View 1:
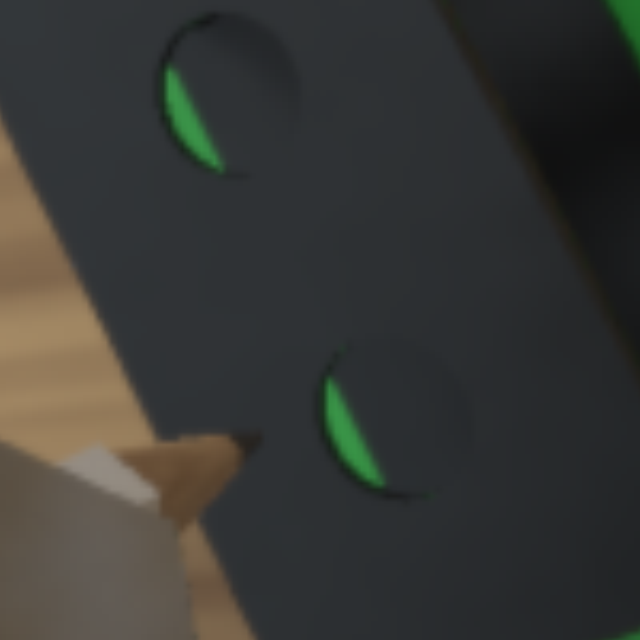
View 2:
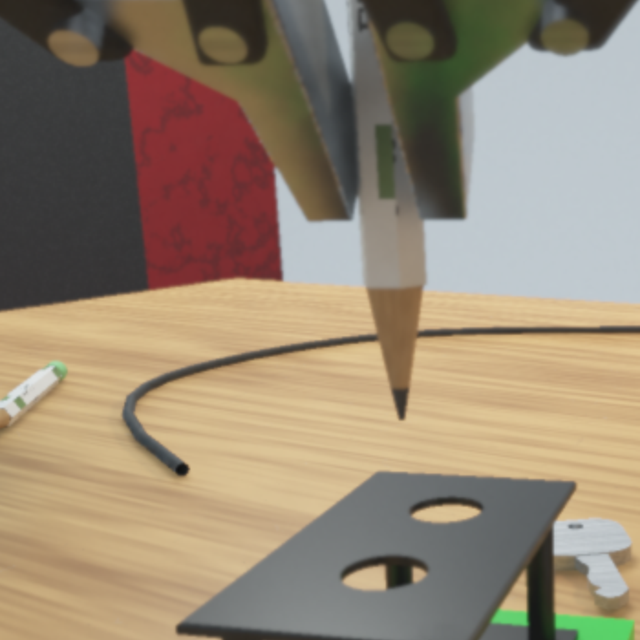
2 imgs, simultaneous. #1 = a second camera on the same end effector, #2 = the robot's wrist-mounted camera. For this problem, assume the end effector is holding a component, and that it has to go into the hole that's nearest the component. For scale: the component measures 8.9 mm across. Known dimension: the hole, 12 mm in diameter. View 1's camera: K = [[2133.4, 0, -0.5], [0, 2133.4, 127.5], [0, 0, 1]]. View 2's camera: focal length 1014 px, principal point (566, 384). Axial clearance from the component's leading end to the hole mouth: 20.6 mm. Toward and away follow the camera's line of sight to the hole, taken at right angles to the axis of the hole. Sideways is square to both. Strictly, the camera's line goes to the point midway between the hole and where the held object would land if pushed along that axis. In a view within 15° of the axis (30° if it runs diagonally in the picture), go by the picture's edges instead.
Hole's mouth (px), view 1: (393, 418)
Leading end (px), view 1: (256, 436)
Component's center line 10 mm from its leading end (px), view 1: (176, 480)
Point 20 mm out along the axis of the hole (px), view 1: (259, 497)
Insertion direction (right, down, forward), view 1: [0.57, -0.14, 0.81]
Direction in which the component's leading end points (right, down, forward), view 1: [0.57, -0.14, 0.81]
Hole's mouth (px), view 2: (384, 571)
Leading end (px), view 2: (401, 419)
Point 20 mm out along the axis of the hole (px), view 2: (376, 430)
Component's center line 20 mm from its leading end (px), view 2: (394, 271)
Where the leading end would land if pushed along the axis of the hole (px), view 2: (409, 563)
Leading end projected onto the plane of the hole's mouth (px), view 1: (395, 361)

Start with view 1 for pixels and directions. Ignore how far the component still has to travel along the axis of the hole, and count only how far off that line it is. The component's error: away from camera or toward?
Toward the camera.

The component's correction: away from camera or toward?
Away from the camera.

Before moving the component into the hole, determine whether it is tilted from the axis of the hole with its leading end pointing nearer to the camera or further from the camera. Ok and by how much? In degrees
0°

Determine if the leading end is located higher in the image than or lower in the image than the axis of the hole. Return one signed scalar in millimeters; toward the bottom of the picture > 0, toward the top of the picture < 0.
-3.3

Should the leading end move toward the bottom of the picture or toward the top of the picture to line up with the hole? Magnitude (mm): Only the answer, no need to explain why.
Down, 3.3 mm

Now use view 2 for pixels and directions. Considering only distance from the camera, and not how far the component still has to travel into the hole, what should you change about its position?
Move it closer to the camera
